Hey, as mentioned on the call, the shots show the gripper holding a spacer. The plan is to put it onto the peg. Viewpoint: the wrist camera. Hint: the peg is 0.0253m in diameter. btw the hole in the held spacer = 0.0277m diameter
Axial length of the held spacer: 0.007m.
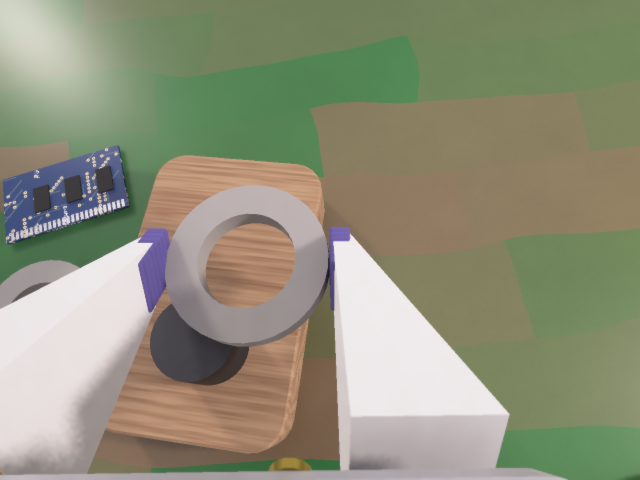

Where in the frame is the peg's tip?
(192, 337)

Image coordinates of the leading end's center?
(251, 266)

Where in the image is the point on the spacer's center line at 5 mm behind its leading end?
(247, 261)

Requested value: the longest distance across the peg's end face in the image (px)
91

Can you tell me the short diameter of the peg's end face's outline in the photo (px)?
80

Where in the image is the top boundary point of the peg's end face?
(196, 295)

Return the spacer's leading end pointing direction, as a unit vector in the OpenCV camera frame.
[0.08, 0.35, 0.93]

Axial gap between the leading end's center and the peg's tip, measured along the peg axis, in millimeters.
6.5 mm

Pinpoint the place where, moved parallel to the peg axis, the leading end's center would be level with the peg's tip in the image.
(256, 273)

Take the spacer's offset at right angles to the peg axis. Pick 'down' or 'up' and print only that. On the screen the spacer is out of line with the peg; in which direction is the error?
up

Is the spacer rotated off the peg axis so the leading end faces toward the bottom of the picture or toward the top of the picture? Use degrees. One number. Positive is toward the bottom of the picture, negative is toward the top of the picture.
0.0

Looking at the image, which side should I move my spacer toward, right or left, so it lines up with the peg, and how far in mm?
Left, 18.1 mm

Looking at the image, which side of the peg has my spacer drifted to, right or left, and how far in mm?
Right, 18.1 mm
